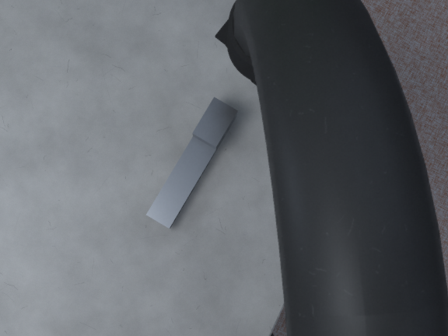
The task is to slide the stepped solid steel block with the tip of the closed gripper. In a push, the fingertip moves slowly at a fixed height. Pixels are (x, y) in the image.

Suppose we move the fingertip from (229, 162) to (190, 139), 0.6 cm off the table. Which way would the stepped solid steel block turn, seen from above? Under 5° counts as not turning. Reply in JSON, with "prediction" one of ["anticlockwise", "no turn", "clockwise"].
{"prediction": "anticlockwise"}
